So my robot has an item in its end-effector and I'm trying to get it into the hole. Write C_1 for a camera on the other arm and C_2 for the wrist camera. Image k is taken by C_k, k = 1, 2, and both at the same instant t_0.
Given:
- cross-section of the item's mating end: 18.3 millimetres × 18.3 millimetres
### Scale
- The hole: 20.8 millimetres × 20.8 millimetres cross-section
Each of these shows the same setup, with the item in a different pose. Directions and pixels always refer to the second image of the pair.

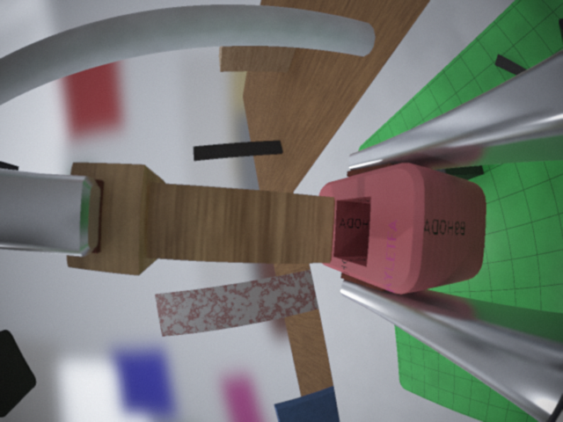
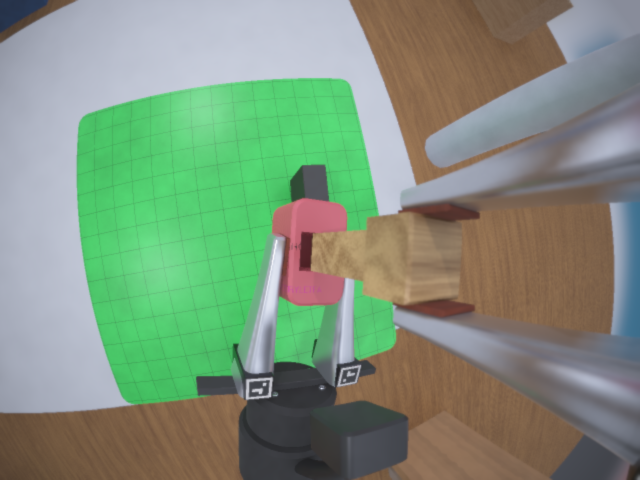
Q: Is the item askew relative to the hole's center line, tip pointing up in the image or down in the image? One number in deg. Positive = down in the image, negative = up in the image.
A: 0
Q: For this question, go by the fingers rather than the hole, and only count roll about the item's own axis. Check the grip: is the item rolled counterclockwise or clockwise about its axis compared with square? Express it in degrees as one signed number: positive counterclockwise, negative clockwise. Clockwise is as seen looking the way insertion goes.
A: 0
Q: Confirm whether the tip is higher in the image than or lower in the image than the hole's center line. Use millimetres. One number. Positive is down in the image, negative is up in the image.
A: 0.0
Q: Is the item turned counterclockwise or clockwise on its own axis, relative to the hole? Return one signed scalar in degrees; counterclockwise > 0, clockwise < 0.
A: 0
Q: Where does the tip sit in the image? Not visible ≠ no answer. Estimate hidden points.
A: (327,252)
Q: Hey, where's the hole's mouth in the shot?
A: (317,252)
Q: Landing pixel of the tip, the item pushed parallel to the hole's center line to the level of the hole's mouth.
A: (317,252)
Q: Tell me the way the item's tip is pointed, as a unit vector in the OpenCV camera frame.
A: [-0.43, 0.00, 0.90]

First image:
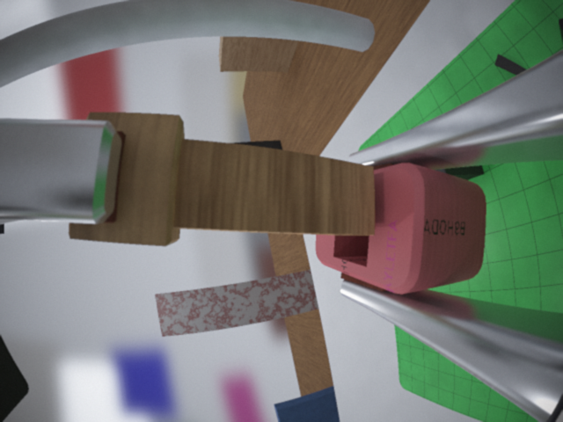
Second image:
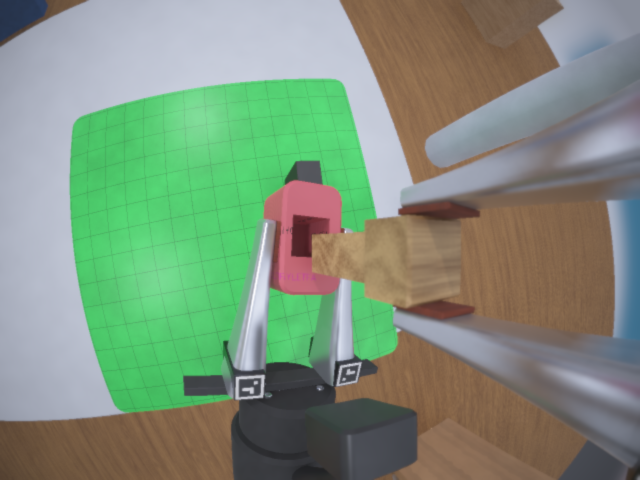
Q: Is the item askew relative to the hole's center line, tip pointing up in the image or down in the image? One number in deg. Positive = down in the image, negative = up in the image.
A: -3
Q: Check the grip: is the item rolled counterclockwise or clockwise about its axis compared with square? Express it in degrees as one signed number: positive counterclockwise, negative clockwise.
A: +4
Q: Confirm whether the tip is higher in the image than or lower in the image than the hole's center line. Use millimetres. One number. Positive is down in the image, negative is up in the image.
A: +8.9
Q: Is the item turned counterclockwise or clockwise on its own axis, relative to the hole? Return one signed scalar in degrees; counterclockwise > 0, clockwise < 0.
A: +4
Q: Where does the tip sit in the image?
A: (327,253)
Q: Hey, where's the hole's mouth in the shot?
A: (311,236)
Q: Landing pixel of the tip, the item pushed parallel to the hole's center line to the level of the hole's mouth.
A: (324,253)
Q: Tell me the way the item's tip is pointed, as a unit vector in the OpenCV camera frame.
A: [-0.43, 0.00, 0.90]
